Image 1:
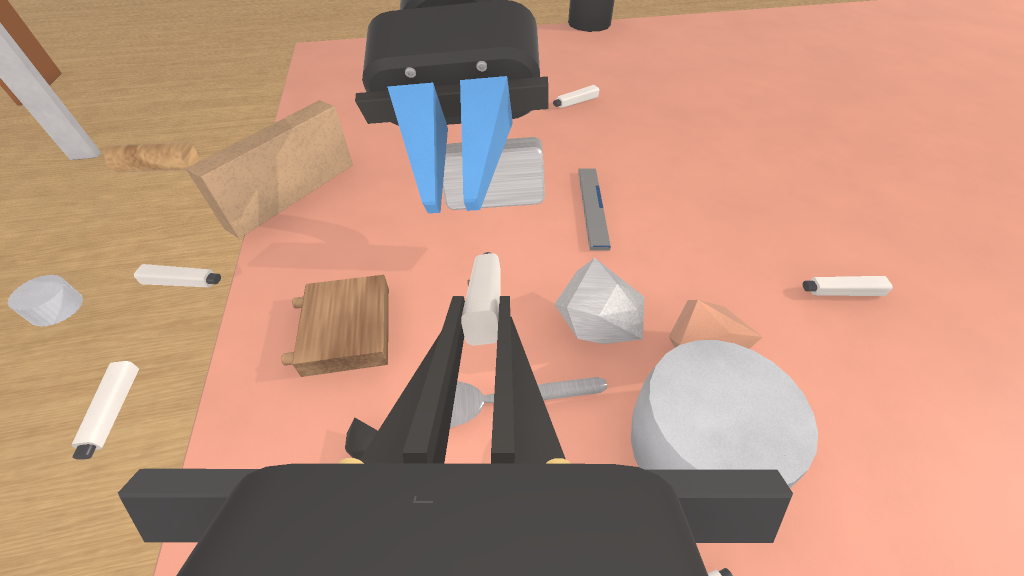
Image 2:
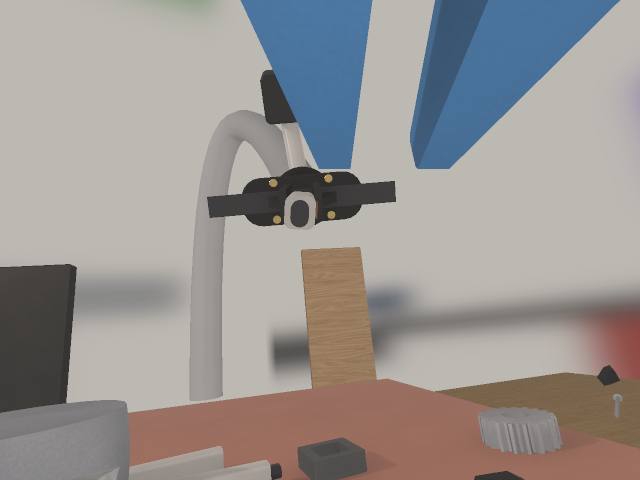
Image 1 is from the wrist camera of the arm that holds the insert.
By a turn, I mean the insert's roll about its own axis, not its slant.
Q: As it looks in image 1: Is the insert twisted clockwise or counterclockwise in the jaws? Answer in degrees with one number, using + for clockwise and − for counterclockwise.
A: -8

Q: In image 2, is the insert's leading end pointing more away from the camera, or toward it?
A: toward

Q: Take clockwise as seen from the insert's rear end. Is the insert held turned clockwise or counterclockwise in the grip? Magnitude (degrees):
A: counterclockwise, 8°

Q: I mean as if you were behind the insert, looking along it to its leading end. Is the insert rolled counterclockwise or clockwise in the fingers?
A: counterclockwise
